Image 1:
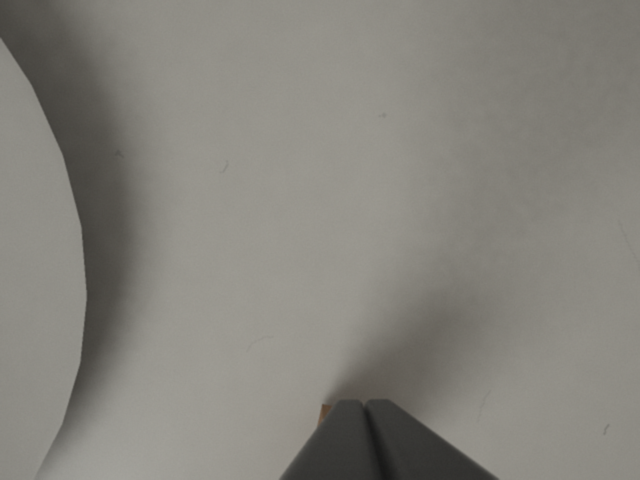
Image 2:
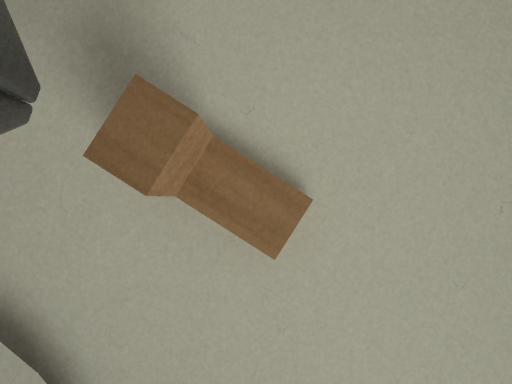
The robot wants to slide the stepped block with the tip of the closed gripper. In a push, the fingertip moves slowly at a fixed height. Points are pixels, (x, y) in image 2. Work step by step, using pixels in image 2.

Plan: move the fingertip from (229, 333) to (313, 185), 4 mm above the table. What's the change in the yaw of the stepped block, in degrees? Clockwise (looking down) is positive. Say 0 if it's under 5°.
Center of mass: (184, 160)
Looking along the push, its line passes 49 mm right of the center of mass.
Pushing on the right turns it counterclockwise.
Answer: -41
